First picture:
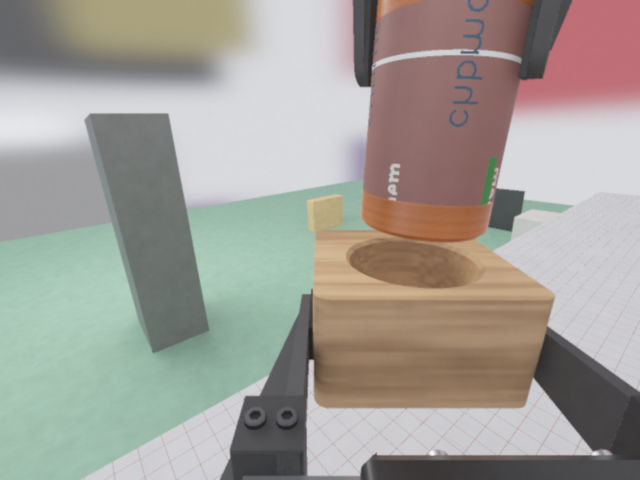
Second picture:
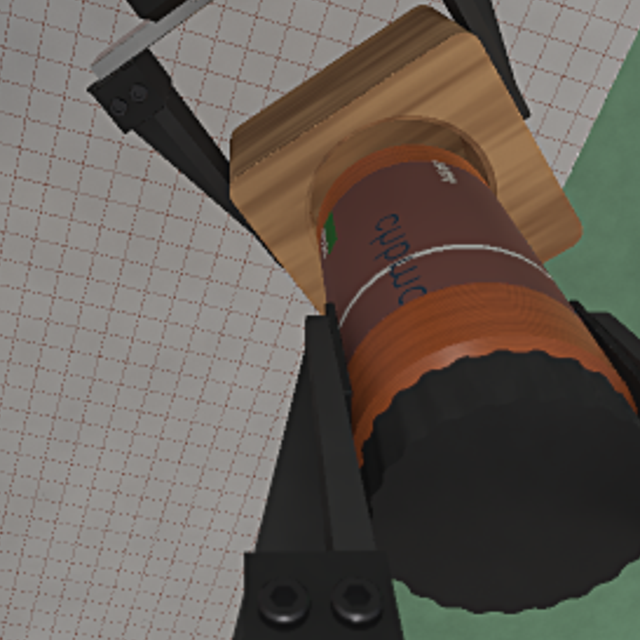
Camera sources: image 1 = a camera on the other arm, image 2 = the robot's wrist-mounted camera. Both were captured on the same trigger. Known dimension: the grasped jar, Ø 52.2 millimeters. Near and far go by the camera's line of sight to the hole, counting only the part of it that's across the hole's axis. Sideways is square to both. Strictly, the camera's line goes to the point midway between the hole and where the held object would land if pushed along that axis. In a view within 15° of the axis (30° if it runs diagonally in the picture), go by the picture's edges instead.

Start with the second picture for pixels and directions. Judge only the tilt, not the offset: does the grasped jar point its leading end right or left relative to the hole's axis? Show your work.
Leading end at x=404, y=224
50 mm back along its center line: x=442, y=322
If it were straight, that would be at x=449, y=318
The difference has a component of 8.2 px left
At about 4.33 px/mm, that's 8.2 / 4.33 = 1.9 mm
Its back end leans asin(1.9 / 50) = 2° that way, so its leading end points right
Answer: Right
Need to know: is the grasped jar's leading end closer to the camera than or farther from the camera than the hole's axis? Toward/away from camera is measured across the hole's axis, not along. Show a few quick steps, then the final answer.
The second picture: leading end at x=404, y=224, hole at x=401, y=208
The first picture: leading end at x=419, y=224, hole at x=411, y=257
Let g be the gap along the axis, d the offset away from the second picture's camera, and s the offset to the right in the second picture
s ≈ -1.3 mm
In the second picture it looks 4.8 mm out along the axis: 0.46 g + 0.89 d + 0.01 s = 4.8
In the first picture it looks 14.9 mm out along the axis: 0.93 g + 0.35 d - 0.07 s = 14.9
Solving: g = 17.2 mm, d = -3.5 mm
Answer: Closer
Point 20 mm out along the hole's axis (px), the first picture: x=415, y=216
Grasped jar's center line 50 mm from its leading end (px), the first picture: x=438, y=100
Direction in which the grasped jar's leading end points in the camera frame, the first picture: [-0.04, 0.95, 0.32]
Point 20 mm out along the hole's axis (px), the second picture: x=415, y=236
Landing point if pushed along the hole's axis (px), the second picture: x=392, y=201
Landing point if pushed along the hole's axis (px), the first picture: x=415, y=260
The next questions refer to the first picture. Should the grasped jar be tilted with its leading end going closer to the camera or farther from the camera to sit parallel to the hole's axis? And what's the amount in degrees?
Farther, 1 degree
